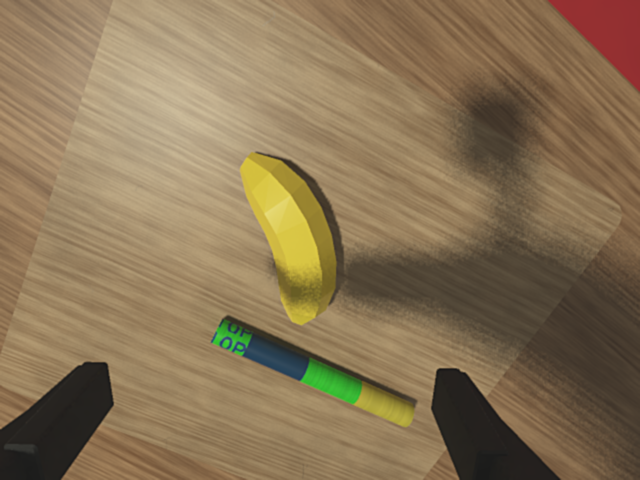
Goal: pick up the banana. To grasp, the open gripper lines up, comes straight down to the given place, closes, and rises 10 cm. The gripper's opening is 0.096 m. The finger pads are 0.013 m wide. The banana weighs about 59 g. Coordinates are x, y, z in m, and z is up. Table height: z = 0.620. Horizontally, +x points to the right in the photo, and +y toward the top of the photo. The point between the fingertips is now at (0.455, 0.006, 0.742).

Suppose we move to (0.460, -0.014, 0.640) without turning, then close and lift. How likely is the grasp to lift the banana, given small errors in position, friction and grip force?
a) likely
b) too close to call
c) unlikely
b

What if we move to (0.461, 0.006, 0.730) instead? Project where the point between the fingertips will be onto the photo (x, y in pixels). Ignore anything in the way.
(296, 361)

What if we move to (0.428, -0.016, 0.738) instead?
(195, 434)
